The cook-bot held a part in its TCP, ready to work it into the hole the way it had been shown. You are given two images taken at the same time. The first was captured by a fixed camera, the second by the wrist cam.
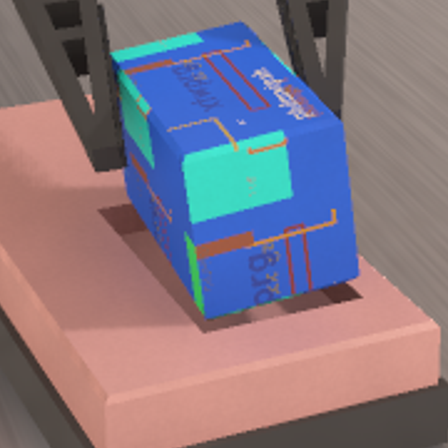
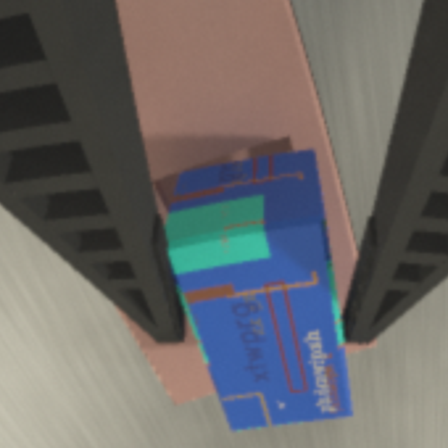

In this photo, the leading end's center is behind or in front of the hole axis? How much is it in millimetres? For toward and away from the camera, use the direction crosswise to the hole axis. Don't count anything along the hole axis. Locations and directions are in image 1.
1.0 mm behind
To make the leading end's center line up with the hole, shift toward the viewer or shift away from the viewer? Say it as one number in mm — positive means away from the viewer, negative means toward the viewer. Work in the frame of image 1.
-1.0
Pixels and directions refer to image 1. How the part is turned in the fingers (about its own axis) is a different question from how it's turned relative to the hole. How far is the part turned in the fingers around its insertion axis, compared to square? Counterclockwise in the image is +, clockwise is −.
12°
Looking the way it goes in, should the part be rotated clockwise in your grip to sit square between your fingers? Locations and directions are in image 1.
Yes
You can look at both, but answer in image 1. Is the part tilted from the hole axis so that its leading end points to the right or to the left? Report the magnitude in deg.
6° right
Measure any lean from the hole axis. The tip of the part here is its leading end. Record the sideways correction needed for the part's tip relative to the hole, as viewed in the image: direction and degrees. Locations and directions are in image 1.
Left, 6°
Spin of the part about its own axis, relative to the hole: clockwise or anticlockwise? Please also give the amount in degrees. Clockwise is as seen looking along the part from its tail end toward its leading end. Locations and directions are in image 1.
5° clockwise
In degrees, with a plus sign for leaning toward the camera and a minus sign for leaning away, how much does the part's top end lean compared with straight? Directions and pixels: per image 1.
+3°
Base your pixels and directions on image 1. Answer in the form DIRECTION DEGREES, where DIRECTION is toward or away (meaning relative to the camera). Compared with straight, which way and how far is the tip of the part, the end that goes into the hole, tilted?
away 3
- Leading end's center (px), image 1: (237, 238)
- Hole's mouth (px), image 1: (223, 251)
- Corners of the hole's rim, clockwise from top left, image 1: (96, 209), (239, 182), (363, 297), (203, 333)
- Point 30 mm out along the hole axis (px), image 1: (220, 72)
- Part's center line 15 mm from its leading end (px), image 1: (225, 152)
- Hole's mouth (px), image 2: (257, 254)
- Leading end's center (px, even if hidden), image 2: (269, 255)
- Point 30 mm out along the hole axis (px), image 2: (276, 346)
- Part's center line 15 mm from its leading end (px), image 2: (269, 299)
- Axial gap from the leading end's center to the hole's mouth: 1.8 mm
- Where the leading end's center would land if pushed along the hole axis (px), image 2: (268, 250)
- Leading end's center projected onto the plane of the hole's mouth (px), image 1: (237, 248)
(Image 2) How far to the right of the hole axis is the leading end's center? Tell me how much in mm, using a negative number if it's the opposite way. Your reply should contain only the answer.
2.5
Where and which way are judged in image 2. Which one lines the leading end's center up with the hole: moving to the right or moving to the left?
Left
